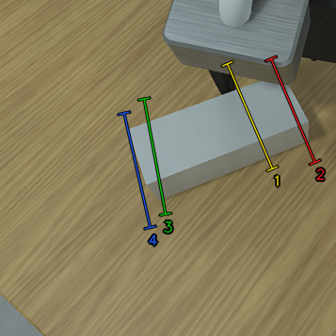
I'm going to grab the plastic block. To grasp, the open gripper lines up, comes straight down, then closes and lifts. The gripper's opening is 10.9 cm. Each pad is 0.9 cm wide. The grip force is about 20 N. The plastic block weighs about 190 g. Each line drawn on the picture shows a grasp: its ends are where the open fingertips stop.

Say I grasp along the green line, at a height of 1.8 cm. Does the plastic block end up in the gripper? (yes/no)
yes
